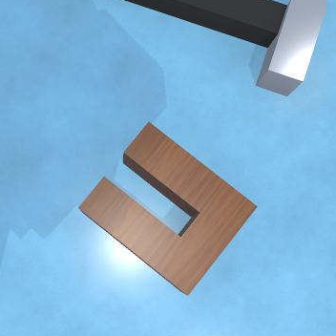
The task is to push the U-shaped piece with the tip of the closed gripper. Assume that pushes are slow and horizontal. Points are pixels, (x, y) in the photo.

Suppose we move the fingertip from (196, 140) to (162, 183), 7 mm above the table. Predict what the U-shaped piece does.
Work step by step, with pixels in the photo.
In the photo, it goes mostly down.
The center of mass is at (168, 212).
The push's line passes left of the center of mass.
Pushing down, left of the center of mass, turns it counterclockwise.
Answer: It slides, and turns counterclockwise by about 5° (seen from above).
